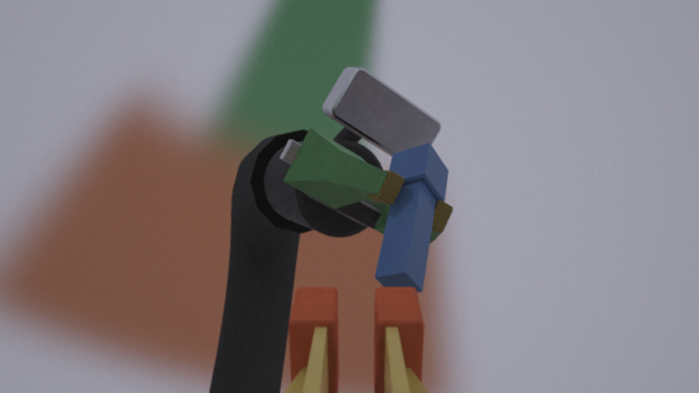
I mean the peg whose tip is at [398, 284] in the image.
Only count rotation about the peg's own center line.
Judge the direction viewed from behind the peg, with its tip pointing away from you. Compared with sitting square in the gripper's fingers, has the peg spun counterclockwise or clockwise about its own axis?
Counterclockwise

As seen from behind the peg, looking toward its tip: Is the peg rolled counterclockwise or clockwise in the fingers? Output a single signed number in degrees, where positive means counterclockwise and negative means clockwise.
21
